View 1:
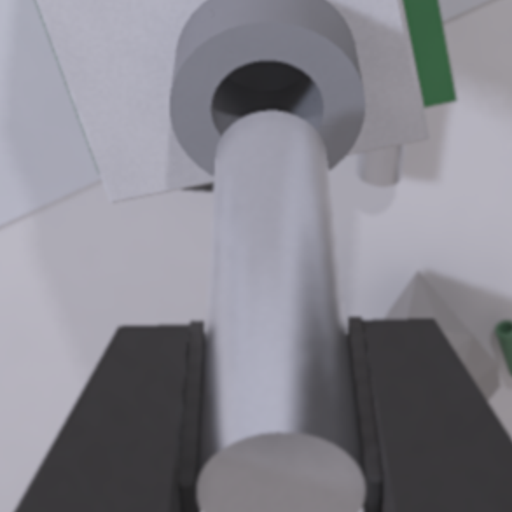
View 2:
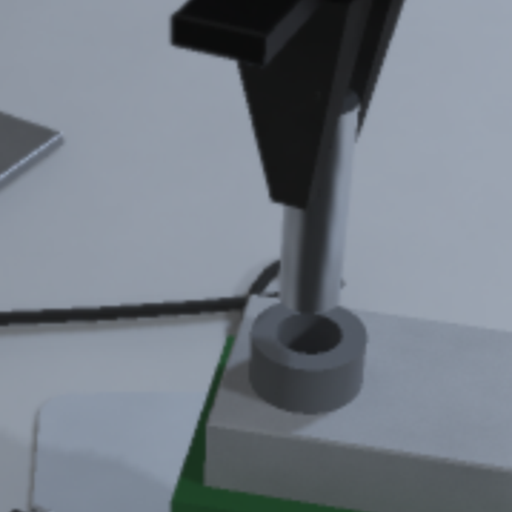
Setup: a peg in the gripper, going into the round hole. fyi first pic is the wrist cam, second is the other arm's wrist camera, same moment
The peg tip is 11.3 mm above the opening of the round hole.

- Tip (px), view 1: (271, 158)
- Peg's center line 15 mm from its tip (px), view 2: (313, 240)
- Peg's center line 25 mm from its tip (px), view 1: (275, 291)
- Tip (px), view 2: (309, 294)
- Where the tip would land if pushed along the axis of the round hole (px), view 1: (269, 112)
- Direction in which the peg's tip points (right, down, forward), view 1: [0.00, -0.42, 0.91]
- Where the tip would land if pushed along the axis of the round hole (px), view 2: (306, 333)
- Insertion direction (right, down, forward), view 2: [-0.03, 0.75, 0.67]
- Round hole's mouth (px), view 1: (267, 109)
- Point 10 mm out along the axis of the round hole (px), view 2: (311, 299)
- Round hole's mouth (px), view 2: (309, 333)
